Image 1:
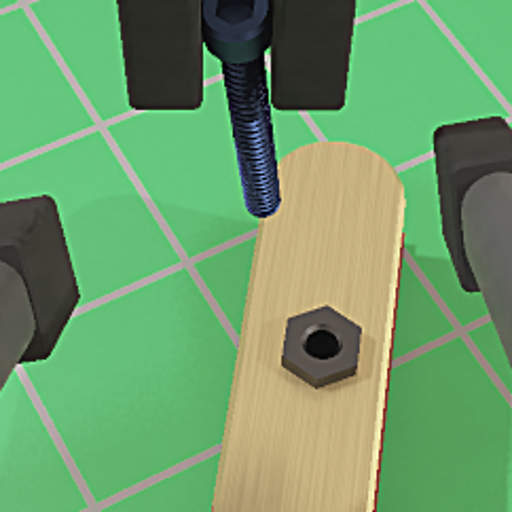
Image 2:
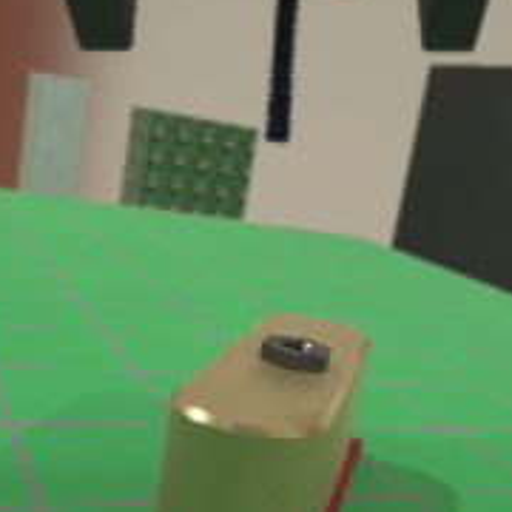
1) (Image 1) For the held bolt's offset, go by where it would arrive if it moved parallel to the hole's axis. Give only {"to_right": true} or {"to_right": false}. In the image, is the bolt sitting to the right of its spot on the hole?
{"to_right": false}

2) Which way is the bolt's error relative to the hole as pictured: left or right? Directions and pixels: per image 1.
Left

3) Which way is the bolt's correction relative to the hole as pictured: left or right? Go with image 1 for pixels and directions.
Right

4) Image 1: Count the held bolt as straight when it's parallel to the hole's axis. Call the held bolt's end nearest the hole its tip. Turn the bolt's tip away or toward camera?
toward

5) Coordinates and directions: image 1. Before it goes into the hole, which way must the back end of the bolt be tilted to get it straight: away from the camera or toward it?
The back end must be tilted 8.0° away from the camera.

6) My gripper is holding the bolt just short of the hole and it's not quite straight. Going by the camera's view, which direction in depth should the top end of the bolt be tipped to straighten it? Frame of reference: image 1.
Away from the camera

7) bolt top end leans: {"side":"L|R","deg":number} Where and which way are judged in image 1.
{"side":"L","deg":4.8}

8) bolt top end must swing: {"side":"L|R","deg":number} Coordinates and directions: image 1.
{"side":"R","deg":4.8}

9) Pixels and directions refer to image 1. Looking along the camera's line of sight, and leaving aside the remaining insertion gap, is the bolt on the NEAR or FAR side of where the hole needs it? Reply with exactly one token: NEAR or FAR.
NEAR

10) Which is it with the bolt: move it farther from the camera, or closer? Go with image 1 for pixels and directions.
Move it farther from the camera, 1 mm.

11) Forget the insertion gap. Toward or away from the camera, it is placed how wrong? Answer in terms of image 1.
Too much toward the camera
